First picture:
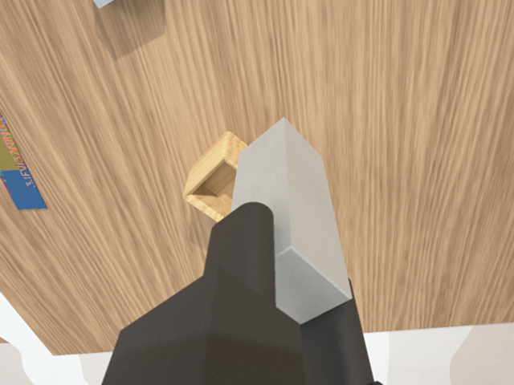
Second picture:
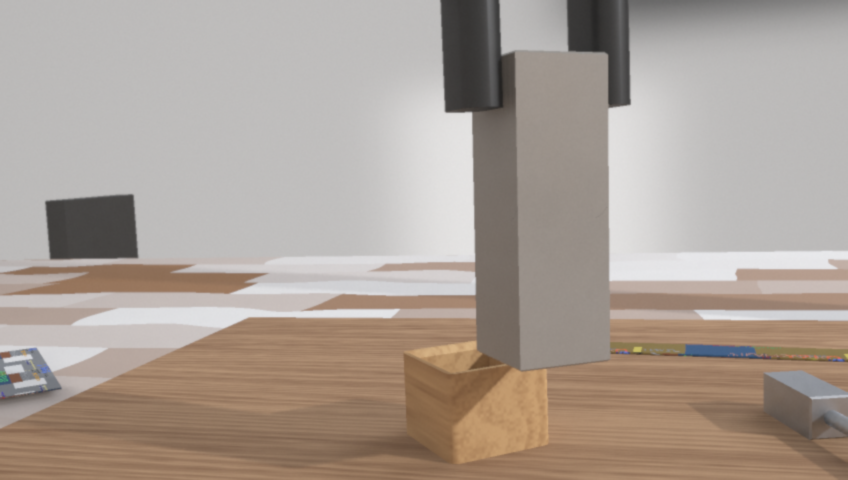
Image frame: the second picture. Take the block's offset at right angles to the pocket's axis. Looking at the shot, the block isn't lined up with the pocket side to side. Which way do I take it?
Left

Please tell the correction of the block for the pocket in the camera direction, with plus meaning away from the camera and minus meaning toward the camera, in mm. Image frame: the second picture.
+30.0 mm
